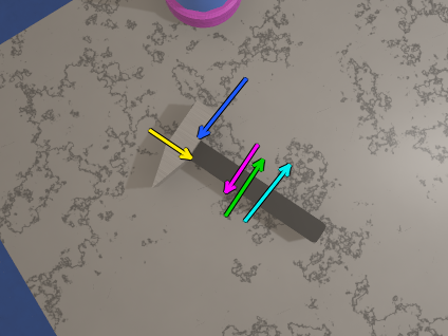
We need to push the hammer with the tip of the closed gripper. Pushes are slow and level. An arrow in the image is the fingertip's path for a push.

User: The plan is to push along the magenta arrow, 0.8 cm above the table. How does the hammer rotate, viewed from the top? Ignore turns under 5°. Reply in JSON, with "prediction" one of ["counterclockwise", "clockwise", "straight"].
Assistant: {"prediction": "clockwise"}
